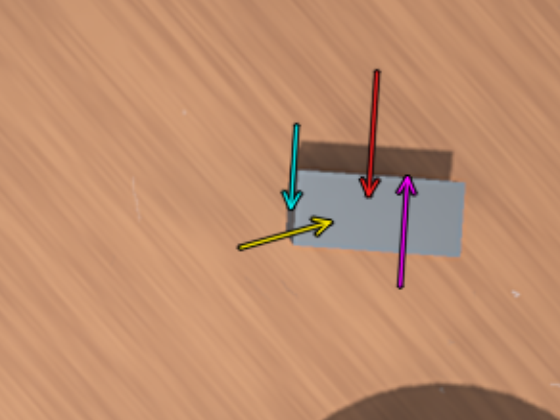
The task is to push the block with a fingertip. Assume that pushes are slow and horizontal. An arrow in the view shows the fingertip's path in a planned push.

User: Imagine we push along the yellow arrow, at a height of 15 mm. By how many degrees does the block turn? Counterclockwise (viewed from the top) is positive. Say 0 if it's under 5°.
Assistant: 0
